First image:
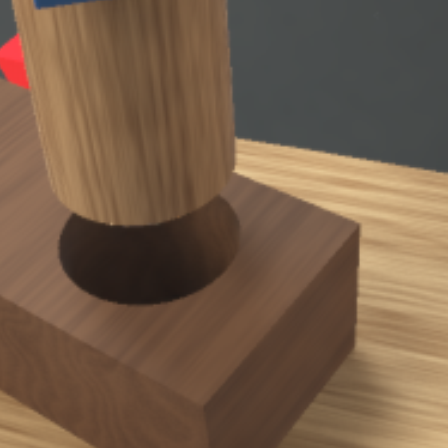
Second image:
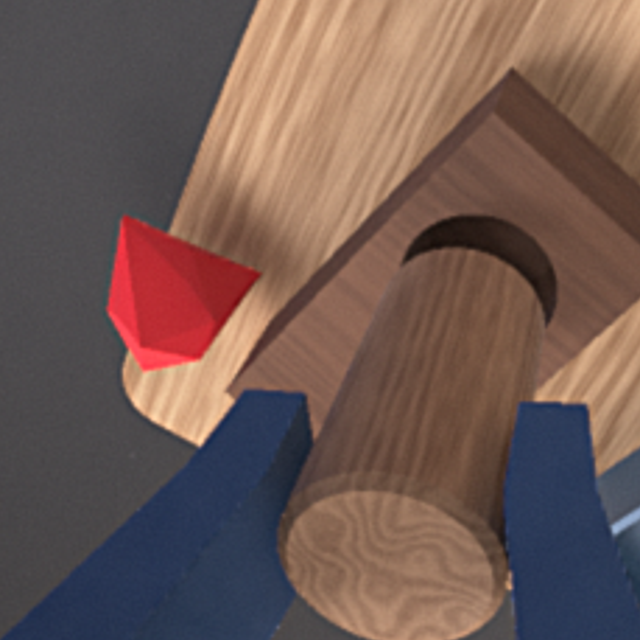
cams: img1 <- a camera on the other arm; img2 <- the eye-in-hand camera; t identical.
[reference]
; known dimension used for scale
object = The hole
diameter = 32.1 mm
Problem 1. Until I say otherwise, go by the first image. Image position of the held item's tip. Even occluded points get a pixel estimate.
(143, 169)
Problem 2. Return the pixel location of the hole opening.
(149, 237)
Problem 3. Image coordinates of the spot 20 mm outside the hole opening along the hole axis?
(135, 147)
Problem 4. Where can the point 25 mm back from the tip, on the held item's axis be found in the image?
(125, 41)
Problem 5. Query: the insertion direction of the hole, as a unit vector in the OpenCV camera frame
[0.02, 0.73, 0.68]
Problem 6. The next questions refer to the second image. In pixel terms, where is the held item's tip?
(462, 319)
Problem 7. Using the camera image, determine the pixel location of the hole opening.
(477, 288)
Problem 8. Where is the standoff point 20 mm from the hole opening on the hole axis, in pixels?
(463, 337)
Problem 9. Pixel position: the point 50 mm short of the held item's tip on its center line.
(414, 481)
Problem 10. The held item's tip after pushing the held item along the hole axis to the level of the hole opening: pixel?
(473, 284)
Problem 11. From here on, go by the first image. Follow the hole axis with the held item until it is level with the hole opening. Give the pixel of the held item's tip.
(152, 233)
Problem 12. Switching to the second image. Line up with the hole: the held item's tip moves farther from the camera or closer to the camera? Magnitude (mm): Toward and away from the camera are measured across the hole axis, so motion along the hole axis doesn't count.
0 mm
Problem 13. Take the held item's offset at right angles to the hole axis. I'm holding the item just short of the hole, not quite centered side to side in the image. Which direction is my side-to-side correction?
Rightward.
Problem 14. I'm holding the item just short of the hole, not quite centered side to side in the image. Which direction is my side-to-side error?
Leftward.
